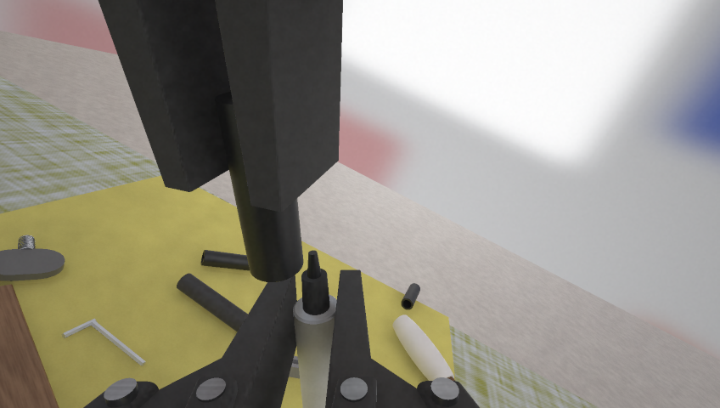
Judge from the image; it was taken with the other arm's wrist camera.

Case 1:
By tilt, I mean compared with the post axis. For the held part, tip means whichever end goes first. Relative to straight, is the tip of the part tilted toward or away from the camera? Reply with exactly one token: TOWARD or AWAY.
AWAY
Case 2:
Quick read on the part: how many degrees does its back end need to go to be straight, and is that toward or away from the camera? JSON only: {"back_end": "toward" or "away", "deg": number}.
{"back_end": "away", "deg": 7}
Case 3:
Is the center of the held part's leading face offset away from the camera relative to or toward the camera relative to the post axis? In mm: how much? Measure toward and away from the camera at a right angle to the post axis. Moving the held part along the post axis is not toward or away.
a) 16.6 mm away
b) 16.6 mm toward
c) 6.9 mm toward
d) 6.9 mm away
c
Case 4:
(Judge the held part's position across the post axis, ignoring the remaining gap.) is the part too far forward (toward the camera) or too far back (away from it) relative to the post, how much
too far forward, 6.9 mm
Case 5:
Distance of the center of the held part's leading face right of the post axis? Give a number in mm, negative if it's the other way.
-9.3
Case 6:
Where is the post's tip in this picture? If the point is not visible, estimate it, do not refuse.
(312, 252)
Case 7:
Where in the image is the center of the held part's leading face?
(277, 264)
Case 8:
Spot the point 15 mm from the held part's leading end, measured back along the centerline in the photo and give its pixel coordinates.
(269, 212)
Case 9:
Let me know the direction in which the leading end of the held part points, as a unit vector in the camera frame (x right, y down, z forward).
[-0.01, 0.86, 0.51]
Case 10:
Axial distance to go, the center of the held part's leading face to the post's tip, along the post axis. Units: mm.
1.8 mm
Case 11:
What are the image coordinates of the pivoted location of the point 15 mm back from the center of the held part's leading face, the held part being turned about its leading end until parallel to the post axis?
(270, 208)
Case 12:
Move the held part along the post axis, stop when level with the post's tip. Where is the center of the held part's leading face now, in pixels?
(277, 270)
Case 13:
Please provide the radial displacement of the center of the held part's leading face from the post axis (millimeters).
11.6 mm
